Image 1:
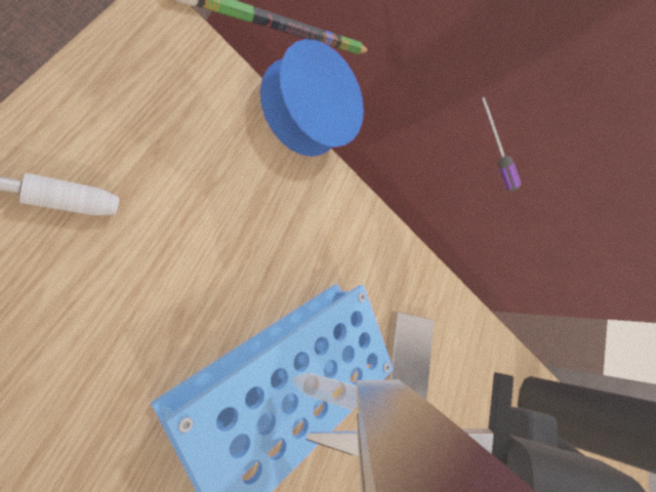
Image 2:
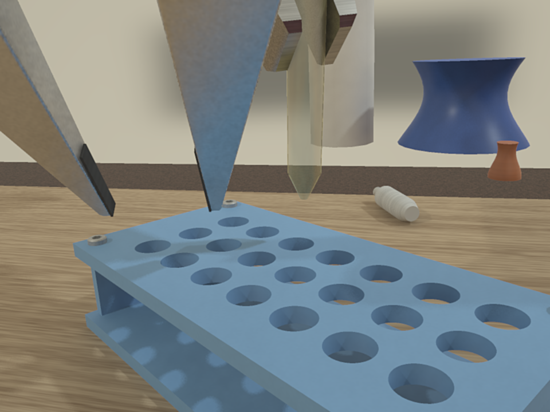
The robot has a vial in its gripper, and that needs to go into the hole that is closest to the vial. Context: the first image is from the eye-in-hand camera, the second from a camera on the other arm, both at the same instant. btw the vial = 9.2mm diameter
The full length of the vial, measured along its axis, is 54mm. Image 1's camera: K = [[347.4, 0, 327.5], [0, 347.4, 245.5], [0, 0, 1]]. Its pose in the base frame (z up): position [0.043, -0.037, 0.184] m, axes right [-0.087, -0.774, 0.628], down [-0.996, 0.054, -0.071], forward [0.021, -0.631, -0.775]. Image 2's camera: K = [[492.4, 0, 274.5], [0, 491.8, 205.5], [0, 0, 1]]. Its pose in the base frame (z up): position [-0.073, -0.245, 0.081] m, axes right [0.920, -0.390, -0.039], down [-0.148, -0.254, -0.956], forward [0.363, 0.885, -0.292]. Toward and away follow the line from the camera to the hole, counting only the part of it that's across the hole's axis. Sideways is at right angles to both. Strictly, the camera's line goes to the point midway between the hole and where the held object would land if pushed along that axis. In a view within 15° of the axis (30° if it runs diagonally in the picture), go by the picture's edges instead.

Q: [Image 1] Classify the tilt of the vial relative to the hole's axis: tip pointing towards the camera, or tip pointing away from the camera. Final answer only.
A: Towards

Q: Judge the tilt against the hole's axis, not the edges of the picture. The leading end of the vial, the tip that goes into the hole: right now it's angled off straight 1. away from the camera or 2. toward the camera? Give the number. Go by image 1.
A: 2
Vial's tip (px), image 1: (294, 379)
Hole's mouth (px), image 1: (279, 378)
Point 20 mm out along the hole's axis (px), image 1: (302, 388)
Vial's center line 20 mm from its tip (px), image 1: (328, 389)
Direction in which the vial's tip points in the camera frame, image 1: [-0.80, 0.00, 0.60]
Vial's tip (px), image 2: (304, 197)
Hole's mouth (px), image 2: (296, 243)
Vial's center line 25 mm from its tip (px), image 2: (305, 113)
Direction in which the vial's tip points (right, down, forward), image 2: [0.02, 0.85, 0.53]
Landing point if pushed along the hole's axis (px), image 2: (305, 242)
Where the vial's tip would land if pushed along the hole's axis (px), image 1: (279, 373)
